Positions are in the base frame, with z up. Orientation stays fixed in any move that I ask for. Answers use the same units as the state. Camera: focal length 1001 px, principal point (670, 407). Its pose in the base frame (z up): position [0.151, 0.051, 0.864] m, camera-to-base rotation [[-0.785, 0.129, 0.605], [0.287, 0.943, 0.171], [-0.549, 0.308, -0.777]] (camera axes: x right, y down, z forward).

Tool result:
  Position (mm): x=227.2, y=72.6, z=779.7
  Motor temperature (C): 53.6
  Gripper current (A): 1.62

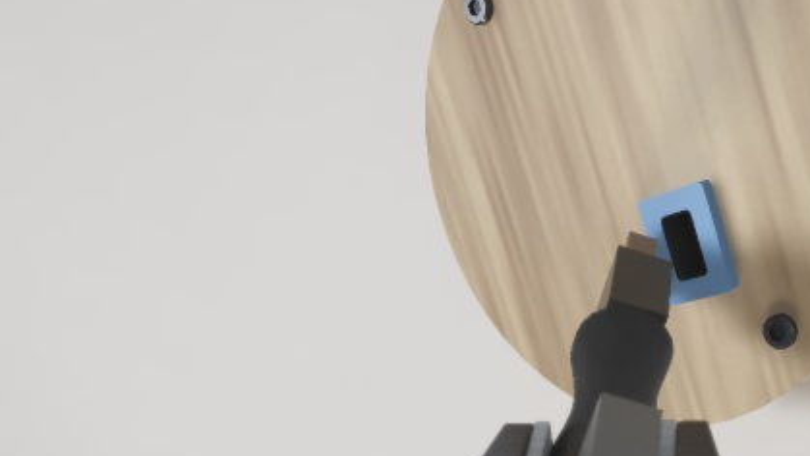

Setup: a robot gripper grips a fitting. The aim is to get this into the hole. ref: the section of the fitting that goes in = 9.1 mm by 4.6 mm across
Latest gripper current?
1.62 A
